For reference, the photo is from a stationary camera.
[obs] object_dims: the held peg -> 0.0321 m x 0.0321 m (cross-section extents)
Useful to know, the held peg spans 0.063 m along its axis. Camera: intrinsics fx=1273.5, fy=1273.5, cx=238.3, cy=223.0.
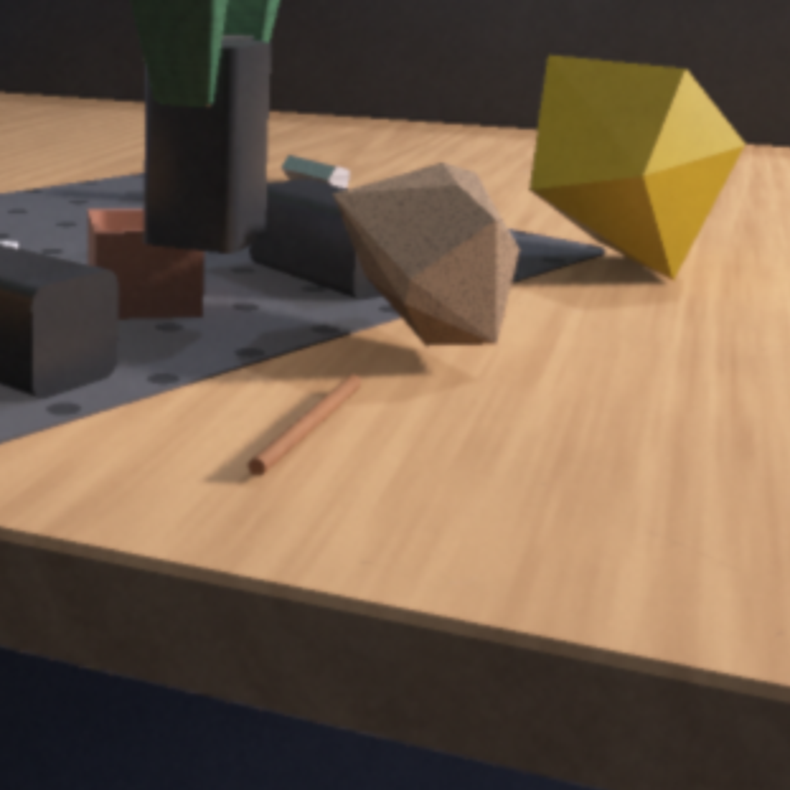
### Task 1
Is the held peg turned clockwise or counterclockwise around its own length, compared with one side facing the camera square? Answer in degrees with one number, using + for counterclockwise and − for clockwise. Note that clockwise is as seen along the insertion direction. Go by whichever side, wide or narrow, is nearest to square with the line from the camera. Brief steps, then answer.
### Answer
Across its leading end, its midline runs from (159, 234) to (251, 244)
Square to the camera, that would run from (155, 238) to (255, 240)
So it's rolled about 23° clockwise
So: -23
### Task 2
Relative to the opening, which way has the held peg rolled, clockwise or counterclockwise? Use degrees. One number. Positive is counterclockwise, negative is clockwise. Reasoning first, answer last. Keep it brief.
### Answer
Across its leading end, its midline runs from (159, 234) to (251, 244)
Matched to the opening, that would run from (155, 240) to (254, 238)
So it's rolled about 32° clockwise
So: -32
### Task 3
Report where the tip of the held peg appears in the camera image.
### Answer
(205, 239)
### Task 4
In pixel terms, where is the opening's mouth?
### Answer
(144, 219)
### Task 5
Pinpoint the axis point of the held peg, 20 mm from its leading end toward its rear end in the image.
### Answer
(206, 177)
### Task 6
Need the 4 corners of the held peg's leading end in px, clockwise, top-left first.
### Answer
(138, 244), (180, 224), (269, 234), (233, 255)
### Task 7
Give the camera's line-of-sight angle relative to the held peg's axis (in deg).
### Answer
77
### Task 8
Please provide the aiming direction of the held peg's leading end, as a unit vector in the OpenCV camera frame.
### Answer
[-0.02, 0.98, 0.21]
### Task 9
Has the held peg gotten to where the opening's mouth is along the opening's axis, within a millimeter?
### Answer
yes
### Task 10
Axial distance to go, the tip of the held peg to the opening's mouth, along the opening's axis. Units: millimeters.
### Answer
0.2 mm
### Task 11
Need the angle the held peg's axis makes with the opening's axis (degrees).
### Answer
0
